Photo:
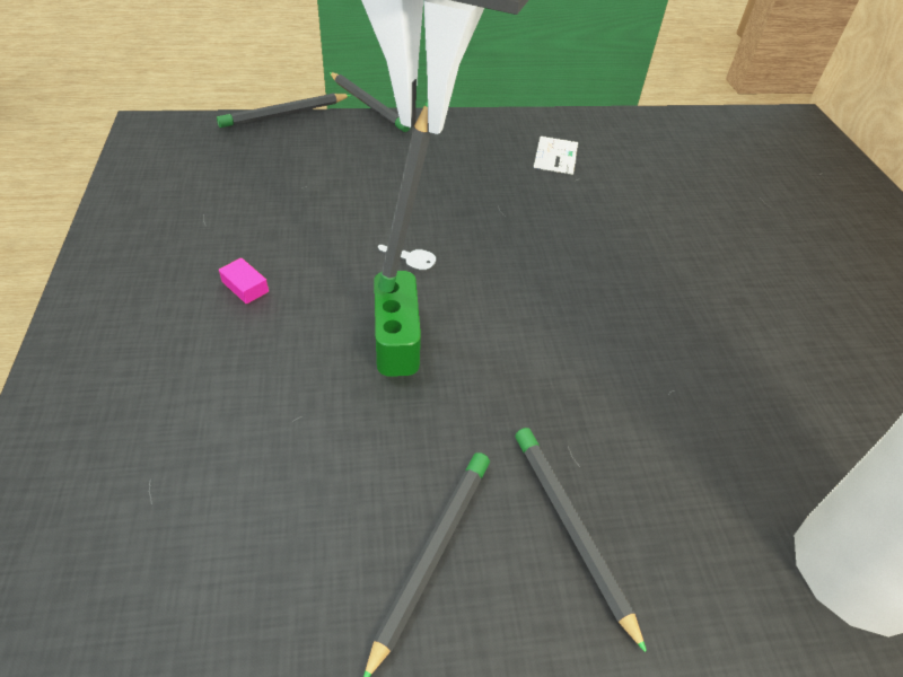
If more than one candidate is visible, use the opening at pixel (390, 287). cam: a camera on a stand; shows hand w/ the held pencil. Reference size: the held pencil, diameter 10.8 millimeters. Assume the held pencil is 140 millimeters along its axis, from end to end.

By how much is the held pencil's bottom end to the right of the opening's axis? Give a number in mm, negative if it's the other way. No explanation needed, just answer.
-3.4
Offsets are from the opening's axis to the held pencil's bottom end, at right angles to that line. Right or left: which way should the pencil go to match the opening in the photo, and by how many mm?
Right, 3.4 mm
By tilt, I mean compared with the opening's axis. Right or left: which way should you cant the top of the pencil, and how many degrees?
Left, 11 degrees
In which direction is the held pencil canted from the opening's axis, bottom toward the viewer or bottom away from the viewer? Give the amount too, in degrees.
Toward, 1°
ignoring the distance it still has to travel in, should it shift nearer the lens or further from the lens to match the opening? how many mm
further from the lens, 6.3 mm
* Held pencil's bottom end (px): (385, 288)
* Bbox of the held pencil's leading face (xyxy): [379, 283, 391, 292]
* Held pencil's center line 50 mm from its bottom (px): (398, 230)
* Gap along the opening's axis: 5.1 mm
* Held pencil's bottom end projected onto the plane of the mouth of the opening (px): (385, 293)
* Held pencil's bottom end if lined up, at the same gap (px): (390, 281)
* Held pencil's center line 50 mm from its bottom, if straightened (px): (384, 230)
